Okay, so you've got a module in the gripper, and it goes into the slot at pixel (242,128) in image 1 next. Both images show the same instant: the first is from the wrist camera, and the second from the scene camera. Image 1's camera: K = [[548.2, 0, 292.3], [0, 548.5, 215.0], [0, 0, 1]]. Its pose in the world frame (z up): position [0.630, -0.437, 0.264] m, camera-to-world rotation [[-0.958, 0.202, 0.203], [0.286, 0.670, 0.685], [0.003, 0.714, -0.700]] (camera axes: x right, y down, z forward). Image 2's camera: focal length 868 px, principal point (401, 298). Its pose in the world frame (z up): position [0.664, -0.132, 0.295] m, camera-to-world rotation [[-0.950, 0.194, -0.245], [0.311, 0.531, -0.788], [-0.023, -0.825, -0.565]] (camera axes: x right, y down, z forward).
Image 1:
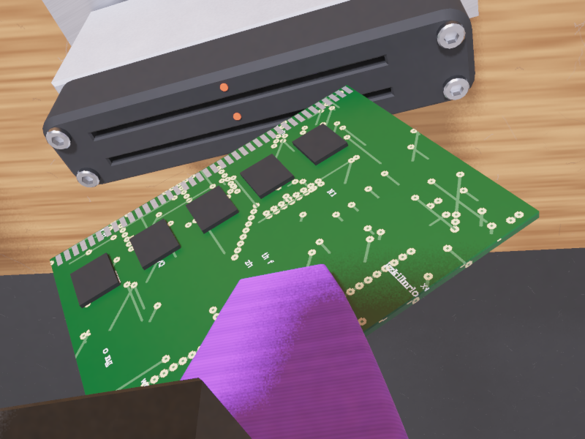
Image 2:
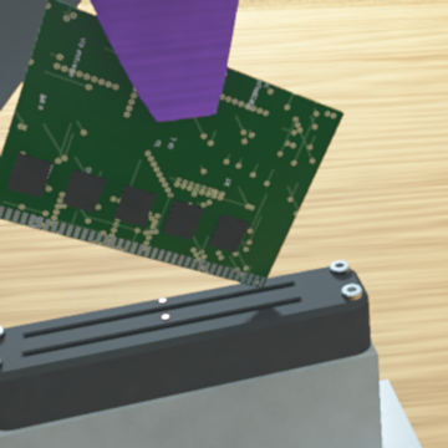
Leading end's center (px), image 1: (207, 169)
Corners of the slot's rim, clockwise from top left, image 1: (112, 158), (385, 90), (386, 96), (116, 163)
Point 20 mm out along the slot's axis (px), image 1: (237, 177)
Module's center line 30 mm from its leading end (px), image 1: (261, 239)
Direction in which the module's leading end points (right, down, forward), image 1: [-0.47, -0.52, 0.71]
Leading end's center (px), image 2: (133, 253)
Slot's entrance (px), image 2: (167, 325)
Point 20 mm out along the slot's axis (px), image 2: (154, 269)
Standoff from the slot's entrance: 22.6 mm
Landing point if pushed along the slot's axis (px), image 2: (147, 317)
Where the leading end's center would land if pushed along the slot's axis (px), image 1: (216, 113)
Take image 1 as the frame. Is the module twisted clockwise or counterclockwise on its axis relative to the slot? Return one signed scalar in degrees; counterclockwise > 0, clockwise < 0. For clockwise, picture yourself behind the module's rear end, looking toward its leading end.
-0.3
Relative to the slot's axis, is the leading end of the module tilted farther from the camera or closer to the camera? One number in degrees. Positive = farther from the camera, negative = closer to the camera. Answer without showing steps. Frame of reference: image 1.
14.6
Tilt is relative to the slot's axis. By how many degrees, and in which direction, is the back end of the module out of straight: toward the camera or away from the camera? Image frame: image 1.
14.6°, toward the camera
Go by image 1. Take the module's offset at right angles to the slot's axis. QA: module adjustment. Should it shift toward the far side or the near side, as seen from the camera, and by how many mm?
Far side, 3.5 mm
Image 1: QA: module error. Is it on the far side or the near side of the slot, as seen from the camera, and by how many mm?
Near side, 3.5 mm
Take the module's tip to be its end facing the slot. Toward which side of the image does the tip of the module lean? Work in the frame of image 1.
Left
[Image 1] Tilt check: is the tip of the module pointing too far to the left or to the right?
left
